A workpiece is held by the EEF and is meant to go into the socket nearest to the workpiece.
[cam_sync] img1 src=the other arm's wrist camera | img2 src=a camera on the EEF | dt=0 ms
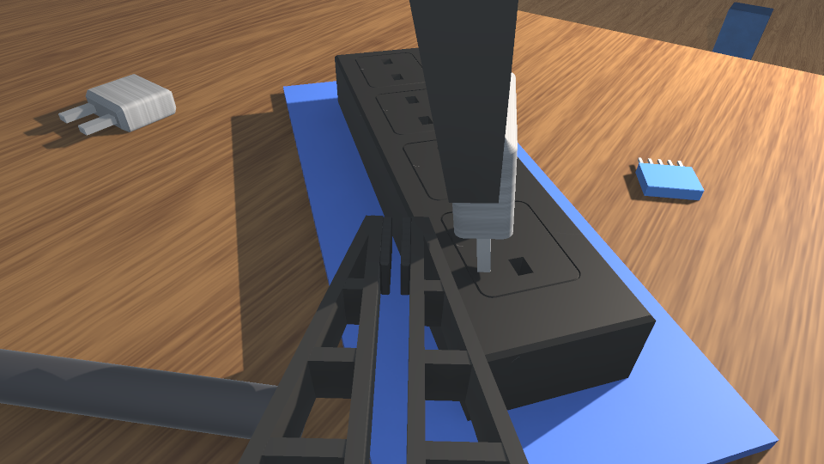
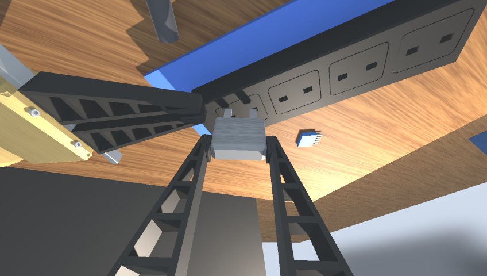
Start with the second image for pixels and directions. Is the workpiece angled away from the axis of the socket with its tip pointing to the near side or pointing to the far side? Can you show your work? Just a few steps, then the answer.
Tip at [240, 110]
50 mm back along its center line: [238, 152]
If it were straight, that would be at [246, 156]
The difference has a component of 4.6 px to the near side
At about 0.79 px/mm, that's 4.6 / 0.79 = 5.8 mm
Its back end leans asin(5.8 / 50) = 7° that way, so its tip points to the far side
Answer: Far side
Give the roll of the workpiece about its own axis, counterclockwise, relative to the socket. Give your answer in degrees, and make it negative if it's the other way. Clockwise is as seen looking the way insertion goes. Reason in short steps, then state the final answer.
Across its tip, its midline runs from [224, 110] to [256, 110]
Matched to the socket, that would run from [226, 115] to [255, 105]
So it's rolled about 24° clockwise
Answer: -24
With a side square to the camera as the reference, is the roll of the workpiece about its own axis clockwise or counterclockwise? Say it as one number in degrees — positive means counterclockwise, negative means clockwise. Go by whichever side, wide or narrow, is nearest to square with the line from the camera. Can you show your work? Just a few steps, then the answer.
Across its tip, its midline runs from [224, 110] to [256, 110]
Square to the camera, that would run from [224, 109] to [256, 111]
So it's rolled about 2° counterclockwise
Answer: 2
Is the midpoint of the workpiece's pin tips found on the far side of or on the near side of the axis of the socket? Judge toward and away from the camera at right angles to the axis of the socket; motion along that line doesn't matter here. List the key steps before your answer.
The second image: tip at [240, 110], socket at [242, 114]
The first image: tip at [485, 240], socket at [506, 244]
Let g be the gap along the axis, d the offset away from the second image's camera, and s the offset to the right in the second image
s ≈ -1.6 mm
In the second image it looks -3.6 mm out along the axis: 0.69 g + 0.73 d = -3.6
In the first image it looks -7.1 mm across the axis (right is positive): 0.97 d - 0.23 s = -7.1
Solving: g = 2.9 mm, d = -7.7 mm
Answer: Near side
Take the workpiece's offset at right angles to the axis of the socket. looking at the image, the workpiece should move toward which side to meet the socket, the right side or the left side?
the right side
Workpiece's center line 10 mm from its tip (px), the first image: [484, 218]
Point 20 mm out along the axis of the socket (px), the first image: [515, 195]
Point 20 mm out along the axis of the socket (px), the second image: [244, 129]
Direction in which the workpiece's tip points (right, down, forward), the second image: [0.02, -0.70, 0.72]
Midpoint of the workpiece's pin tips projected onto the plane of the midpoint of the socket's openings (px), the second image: [240, 108]
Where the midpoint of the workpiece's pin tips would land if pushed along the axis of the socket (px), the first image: [484, 246]
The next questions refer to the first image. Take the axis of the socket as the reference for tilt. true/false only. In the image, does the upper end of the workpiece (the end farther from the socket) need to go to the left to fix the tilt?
false
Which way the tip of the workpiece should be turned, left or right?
It should be turned to the left.
